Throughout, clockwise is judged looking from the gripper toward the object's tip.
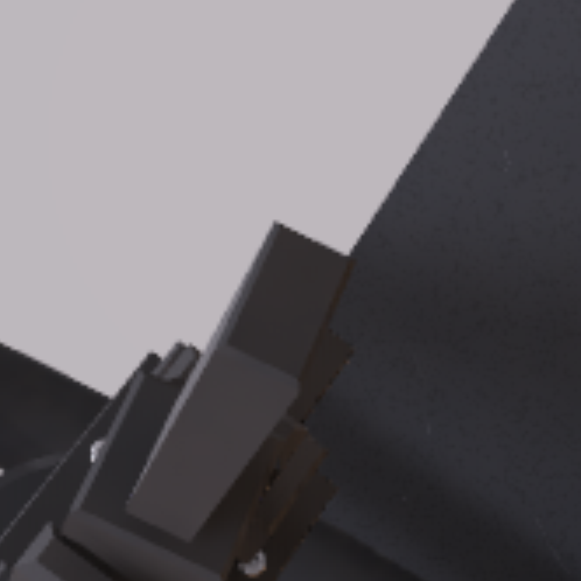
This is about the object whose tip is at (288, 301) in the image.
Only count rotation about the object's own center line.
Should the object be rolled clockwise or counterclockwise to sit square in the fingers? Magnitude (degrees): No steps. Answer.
counterclockwise, 12 degrees
